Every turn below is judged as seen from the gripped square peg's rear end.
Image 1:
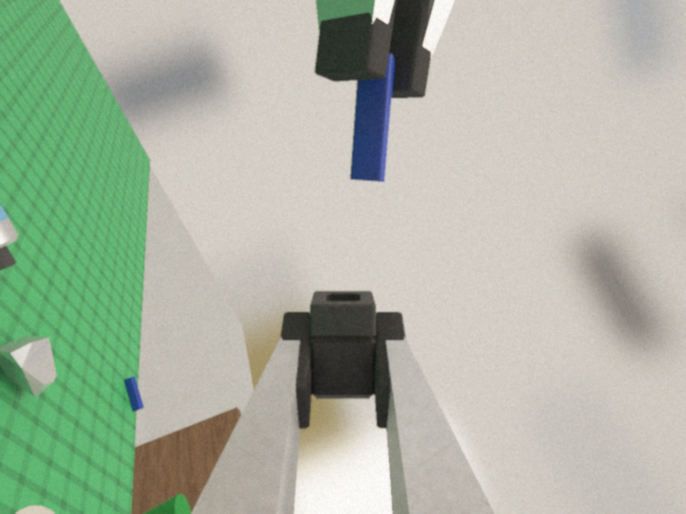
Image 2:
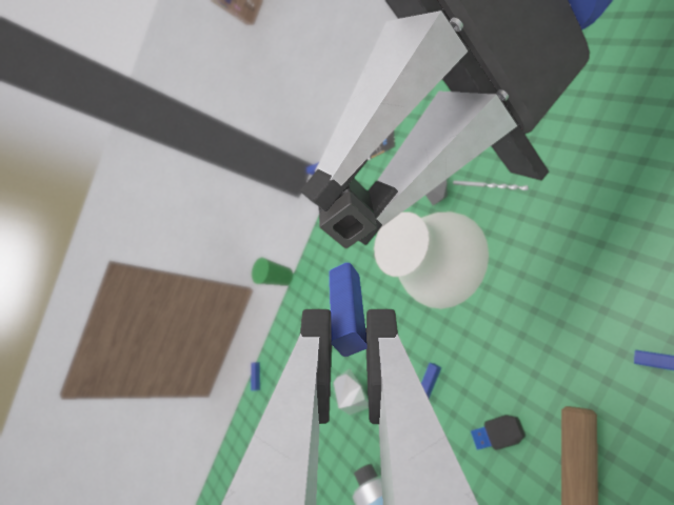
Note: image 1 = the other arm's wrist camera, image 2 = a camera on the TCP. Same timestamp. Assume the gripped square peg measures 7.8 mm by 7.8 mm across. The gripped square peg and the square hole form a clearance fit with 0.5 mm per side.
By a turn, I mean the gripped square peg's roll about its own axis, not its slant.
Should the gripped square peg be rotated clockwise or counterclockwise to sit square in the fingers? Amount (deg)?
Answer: Clockwise, 29.3°
